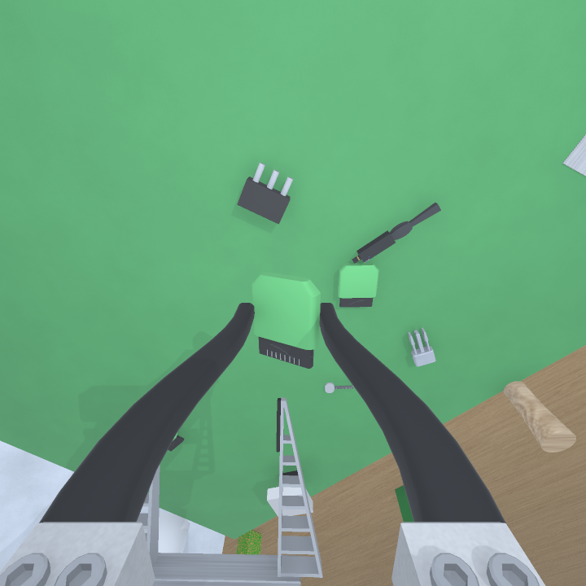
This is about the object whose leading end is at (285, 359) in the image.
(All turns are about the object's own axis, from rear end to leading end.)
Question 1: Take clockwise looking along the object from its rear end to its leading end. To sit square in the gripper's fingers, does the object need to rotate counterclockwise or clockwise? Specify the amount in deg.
30° counterclockwise

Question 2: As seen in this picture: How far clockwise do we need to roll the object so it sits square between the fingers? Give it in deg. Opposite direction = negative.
-30

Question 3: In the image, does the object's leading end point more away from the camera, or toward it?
away

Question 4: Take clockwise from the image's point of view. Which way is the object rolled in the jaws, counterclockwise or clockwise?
clockwise
